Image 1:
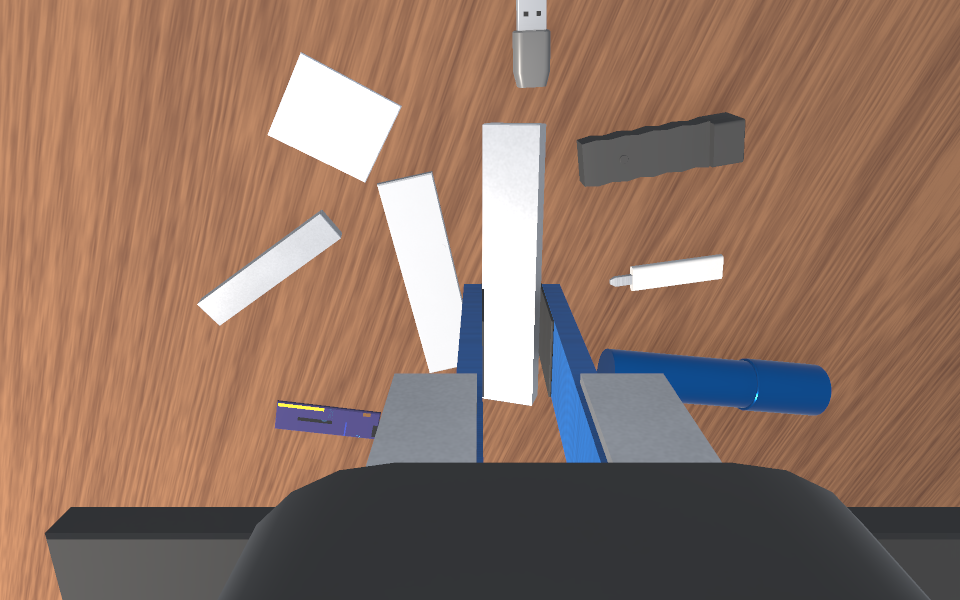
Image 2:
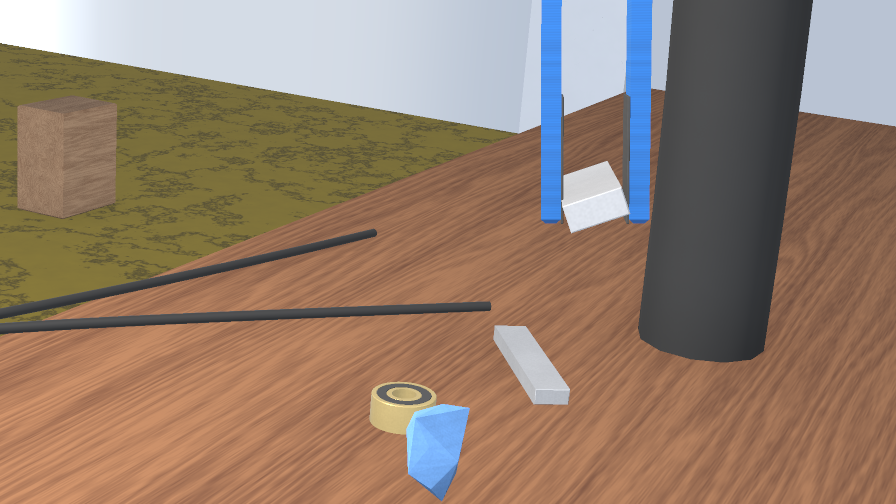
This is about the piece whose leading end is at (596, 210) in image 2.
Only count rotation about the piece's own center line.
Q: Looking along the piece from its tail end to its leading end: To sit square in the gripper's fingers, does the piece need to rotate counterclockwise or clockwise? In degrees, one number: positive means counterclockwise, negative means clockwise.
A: 19
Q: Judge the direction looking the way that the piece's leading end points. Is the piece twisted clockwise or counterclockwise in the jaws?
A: Clockwise
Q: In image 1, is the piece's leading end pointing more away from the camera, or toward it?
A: Away
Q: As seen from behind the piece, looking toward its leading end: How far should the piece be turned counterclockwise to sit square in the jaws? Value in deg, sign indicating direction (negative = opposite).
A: 19
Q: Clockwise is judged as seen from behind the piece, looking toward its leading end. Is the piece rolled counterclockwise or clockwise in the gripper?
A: Clockwise
